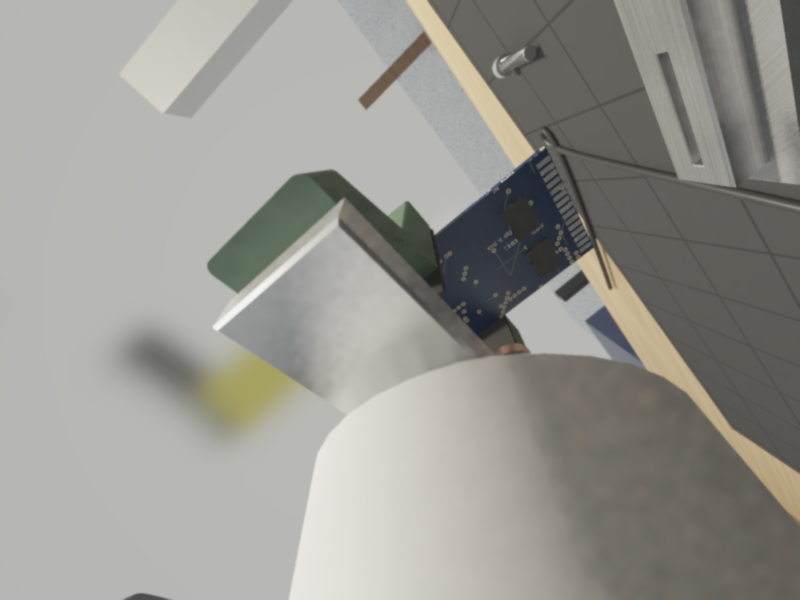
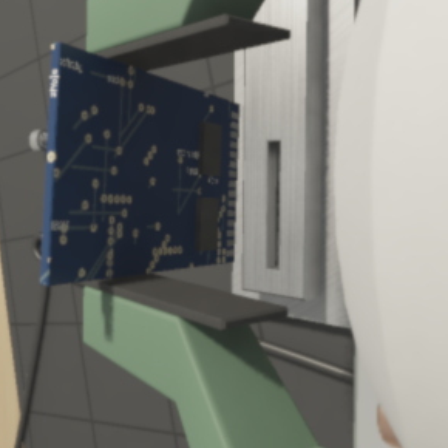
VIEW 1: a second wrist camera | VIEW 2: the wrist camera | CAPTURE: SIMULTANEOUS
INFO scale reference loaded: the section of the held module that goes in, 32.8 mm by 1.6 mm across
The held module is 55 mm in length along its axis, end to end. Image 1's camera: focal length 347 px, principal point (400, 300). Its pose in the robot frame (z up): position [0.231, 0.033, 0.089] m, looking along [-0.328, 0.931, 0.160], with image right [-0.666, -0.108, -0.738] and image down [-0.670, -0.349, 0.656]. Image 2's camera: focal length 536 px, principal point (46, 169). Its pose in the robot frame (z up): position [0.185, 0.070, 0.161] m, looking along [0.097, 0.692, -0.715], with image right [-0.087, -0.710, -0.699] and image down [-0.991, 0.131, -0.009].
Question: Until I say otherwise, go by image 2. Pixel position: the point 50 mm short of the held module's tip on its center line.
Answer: (75, 165)
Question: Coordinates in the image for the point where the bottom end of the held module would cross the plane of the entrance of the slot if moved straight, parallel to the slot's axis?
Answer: (299, 181)
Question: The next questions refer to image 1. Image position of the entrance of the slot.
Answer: (681, 114)
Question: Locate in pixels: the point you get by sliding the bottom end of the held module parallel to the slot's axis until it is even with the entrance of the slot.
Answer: (698, 90)
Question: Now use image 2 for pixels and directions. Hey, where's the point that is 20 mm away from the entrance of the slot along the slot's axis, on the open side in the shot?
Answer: (240, 208)
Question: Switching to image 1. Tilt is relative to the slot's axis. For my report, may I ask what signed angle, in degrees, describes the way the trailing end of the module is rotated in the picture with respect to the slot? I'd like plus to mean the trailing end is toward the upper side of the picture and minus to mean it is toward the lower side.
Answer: +3°
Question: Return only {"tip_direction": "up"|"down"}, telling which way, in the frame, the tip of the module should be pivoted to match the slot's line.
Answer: {"tip_direction": "up"}
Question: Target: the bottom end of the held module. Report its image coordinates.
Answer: (570, 200)
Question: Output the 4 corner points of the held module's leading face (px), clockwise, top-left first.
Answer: (542, 145), (546, 146), (594, 247), (590, 245)
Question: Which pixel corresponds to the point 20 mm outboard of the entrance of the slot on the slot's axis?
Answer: (617, 168)
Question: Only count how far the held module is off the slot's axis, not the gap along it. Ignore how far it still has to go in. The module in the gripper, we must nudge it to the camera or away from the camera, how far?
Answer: Away from the camera, 9.1 mm.
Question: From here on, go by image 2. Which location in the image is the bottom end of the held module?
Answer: (234, 182)
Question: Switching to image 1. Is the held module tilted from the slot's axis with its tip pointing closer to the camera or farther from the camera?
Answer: farther
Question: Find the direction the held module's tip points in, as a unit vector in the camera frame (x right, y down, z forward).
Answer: [0.77, -0.62, -0.14]
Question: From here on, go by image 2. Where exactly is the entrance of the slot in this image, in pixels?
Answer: (273, 205)
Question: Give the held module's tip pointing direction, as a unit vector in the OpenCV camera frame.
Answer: [0.70, 0.06, 0.71]
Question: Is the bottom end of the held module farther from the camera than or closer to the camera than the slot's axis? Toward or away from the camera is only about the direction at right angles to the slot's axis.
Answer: closer
